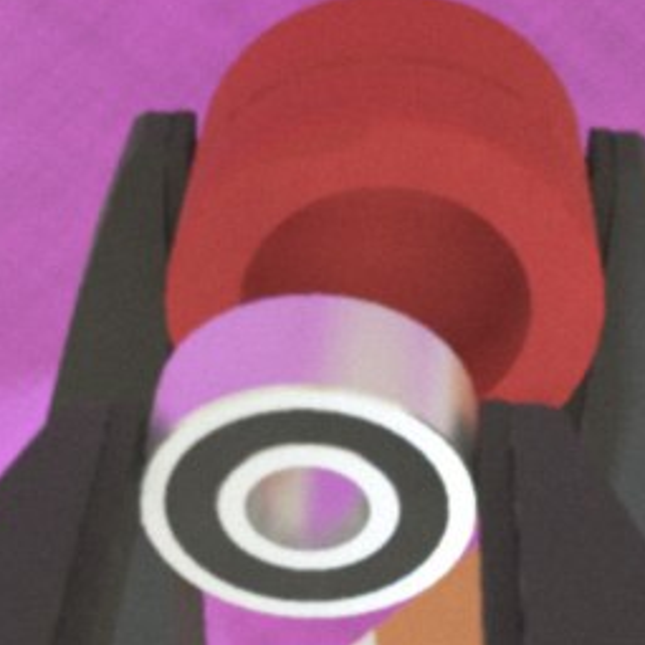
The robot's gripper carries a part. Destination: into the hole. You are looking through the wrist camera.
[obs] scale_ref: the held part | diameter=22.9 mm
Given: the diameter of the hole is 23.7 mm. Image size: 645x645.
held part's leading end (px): (316, 413)
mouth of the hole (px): (385, 310)
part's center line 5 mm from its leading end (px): (311, 469)
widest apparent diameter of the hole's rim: 293 px
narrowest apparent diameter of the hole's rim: 239 px
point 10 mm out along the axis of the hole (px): (382, 393)
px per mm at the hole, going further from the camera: 10.2
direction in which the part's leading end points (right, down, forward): [-0.01, -0.51, 0.86]
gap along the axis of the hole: 16 mm
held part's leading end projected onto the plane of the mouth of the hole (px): (329, 281)
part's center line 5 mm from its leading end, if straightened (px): (312, 462)
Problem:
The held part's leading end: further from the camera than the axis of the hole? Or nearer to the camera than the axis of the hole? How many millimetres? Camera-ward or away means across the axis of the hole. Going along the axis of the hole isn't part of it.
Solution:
3 mm nearer
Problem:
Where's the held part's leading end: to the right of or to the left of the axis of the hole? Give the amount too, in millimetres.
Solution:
5 mm left
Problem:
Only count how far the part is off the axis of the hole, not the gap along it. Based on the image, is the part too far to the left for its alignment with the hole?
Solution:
Yes
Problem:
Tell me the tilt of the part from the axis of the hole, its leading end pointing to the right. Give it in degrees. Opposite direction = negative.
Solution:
0
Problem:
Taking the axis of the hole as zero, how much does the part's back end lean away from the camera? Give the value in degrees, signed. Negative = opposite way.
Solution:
+7
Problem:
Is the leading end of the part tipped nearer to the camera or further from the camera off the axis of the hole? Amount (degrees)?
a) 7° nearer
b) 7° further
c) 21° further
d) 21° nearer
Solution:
a
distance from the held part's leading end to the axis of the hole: 5 mm
